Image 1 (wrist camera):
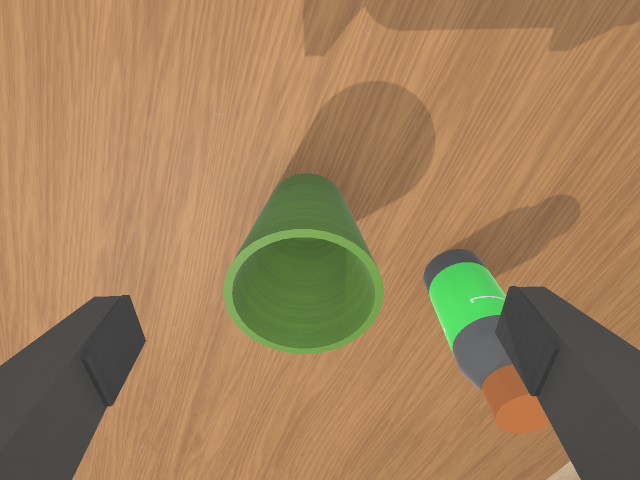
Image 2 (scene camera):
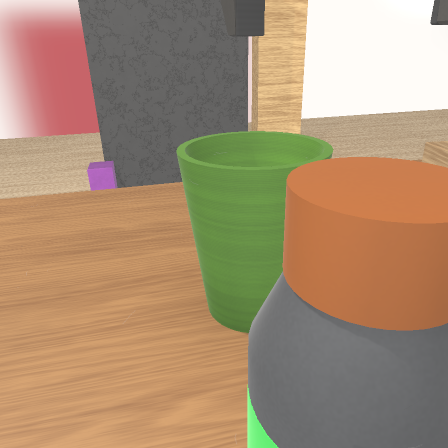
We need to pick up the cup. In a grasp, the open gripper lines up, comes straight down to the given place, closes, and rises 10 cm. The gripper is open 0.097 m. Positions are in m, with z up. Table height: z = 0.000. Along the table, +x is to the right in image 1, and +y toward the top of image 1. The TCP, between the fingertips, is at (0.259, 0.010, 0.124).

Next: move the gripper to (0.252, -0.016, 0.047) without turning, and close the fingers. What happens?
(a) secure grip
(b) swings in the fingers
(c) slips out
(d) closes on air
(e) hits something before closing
a

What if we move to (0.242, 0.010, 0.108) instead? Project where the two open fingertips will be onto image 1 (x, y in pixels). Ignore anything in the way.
(106, 280) and (424, 273)

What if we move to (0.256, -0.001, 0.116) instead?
(147, 326) and (470, 318)
